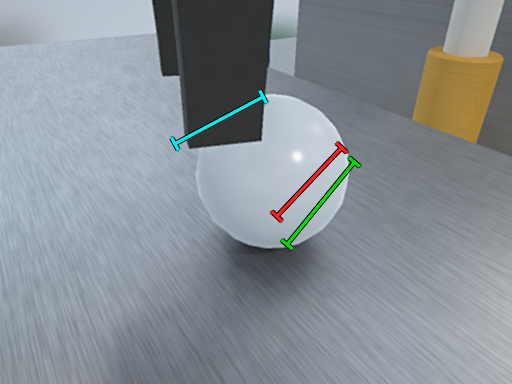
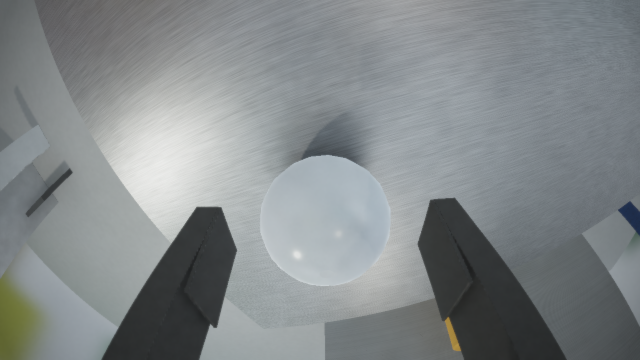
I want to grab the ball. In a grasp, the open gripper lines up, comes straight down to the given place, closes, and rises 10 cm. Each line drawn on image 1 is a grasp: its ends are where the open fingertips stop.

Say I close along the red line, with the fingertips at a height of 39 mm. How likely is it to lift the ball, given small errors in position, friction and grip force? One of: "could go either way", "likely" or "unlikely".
likely

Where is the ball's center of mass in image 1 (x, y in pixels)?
[271, 172]
